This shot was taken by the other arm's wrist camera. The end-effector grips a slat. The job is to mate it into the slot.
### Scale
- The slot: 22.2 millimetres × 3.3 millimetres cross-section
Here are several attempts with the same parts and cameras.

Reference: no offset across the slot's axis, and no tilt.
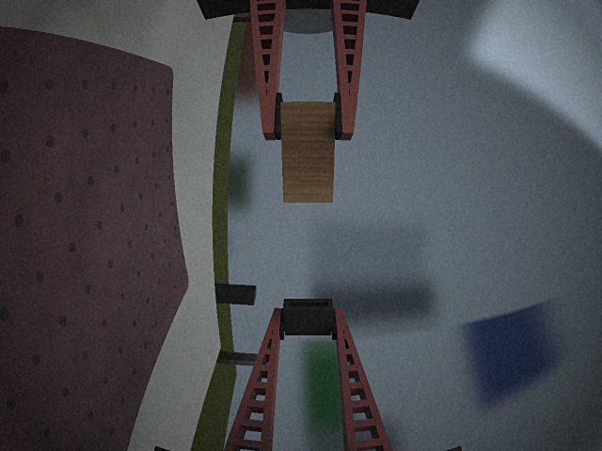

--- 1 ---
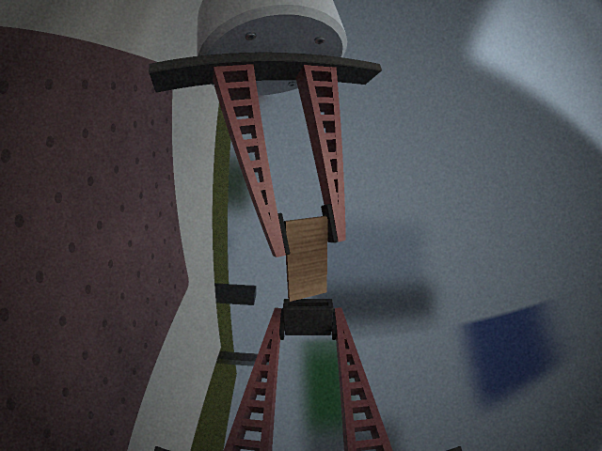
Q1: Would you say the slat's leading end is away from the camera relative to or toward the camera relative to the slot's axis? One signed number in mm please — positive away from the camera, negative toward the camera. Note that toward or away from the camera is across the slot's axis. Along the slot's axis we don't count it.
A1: -2

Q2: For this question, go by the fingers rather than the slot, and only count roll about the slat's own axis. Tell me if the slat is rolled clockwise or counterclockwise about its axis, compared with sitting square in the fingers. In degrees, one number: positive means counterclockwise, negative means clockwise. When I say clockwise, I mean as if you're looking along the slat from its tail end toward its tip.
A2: 0.5
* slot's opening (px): x=308, y=303
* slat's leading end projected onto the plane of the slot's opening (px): x=307, y=306
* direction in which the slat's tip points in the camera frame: [0.01, 0.96, 0.27]
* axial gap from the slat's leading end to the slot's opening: 8 mm

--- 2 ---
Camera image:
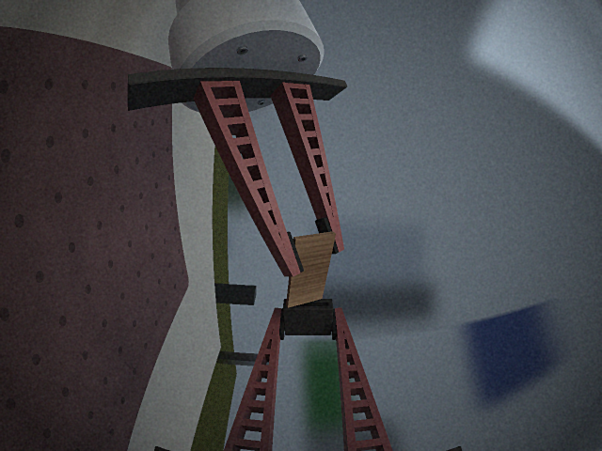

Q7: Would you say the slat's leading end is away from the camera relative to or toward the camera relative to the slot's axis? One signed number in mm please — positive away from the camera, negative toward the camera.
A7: 0

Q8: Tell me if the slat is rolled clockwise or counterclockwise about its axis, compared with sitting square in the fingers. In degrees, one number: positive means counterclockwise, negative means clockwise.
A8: -14.8
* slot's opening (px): x=308, y=303
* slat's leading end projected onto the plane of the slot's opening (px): x=304, y=303
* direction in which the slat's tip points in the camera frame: [-0.13, 0.89, 0.43]
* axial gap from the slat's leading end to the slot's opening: 1 mm

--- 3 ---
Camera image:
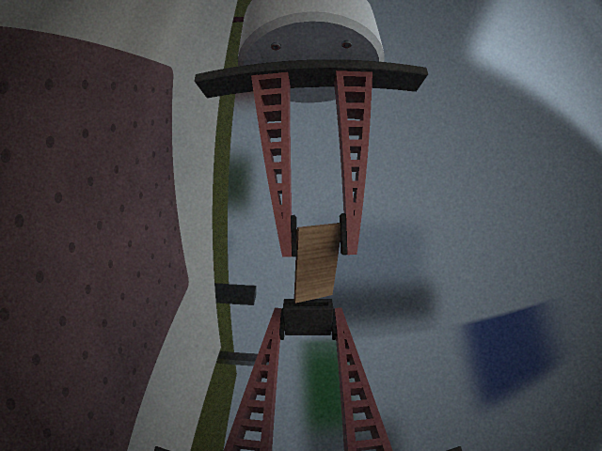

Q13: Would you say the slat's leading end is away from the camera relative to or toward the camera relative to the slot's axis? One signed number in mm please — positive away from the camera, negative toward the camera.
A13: -2

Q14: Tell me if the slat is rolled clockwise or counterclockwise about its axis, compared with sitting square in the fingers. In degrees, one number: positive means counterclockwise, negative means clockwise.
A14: 21.8
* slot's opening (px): x=308, y=303
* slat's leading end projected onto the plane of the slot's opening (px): x=313, y=306
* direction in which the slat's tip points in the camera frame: [-0.06, 0.91, 0.41]
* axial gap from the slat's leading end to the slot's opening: 6 mm

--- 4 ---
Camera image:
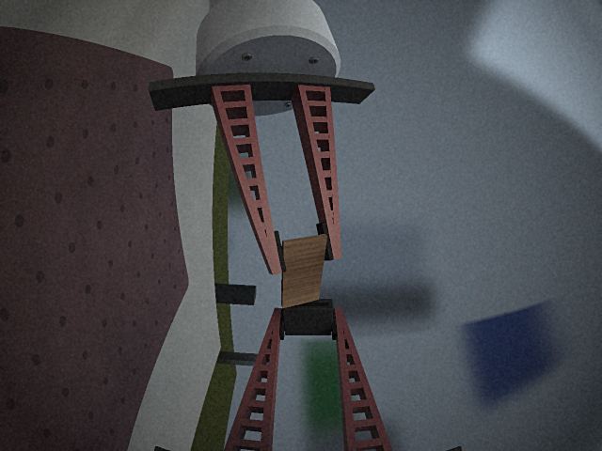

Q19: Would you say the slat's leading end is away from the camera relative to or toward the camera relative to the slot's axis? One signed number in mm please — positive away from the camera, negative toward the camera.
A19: 0

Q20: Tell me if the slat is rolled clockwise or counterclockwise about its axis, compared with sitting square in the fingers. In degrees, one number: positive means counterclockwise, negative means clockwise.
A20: -1.5
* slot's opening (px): x=308, y=303
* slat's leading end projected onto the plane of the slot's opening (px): x=300, y=303
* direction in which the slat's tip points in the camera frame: [-0.07, 0.87, 0.48]
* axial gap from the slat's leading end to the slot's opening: 1 mm

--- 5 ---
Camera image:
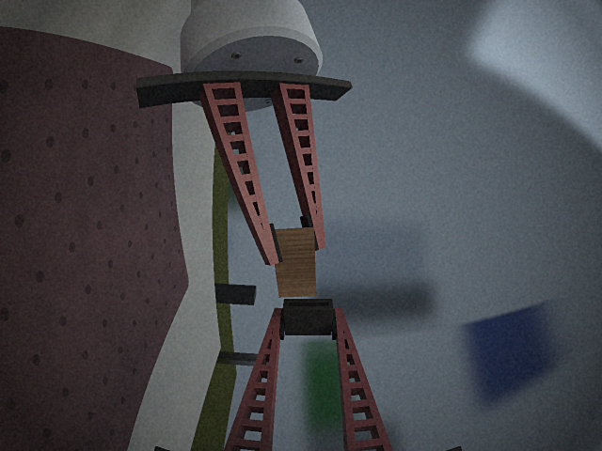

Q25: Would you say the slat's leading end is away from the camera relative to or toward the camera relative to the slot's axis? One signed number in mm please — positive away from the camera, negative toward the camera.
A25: 6

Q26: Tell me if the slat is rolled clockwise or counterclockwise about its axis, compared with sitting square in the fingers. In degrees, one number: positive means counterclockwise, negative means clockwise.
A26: -30.8
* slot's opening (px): x=308, y=303
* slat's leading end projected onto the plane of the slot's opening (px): x=297, y=296
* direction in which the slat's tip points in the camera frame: [0.04, 0.91, 0.41]
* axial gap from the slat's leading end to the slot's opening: 1 mm

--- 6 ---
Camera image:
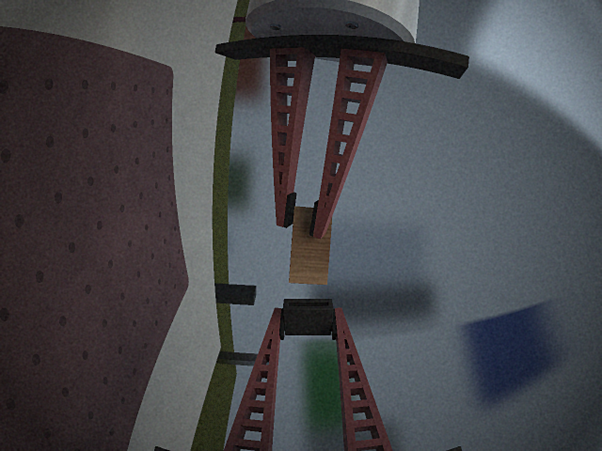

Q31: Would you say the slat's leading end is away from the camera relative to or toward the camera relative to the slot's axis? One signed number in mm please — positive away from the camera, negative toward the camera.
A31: 7

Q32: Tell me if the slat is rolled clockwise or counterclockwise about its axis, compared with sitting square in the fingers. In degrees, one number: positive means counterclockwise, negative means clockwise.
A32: 23.8
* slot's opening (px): x=308, y=303
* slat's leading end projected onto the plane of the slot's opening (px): x=307, y=295
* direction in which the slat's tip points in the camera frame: [-0.07, 1.00, -0.04]
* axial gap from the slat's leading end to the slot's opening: 9 mm

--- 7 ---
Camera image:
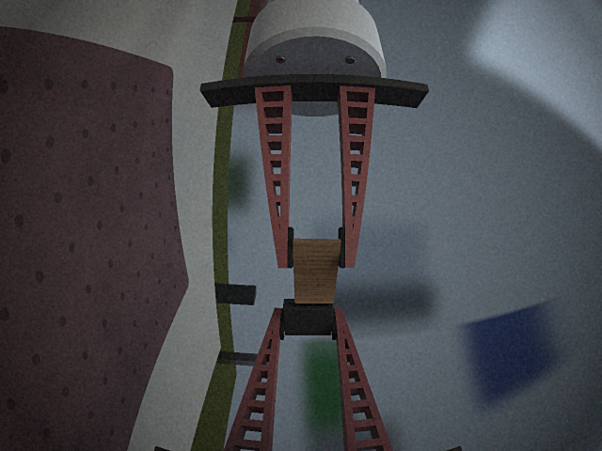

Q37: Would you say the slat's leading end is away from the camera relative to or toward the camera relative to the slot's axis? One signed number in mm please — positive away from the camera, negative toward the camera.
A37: 0

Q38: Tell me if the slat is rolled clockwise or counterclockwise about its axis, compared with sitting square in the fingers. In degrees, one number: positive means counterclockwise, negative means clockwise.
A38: -0.1
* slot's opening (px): x=308, y=303
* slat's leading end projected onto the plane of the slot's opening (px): x=314, y=303
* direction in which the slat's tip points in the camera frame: [-0.01, 0.85, 0.53]
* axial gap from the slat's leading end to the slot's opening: 1 mm
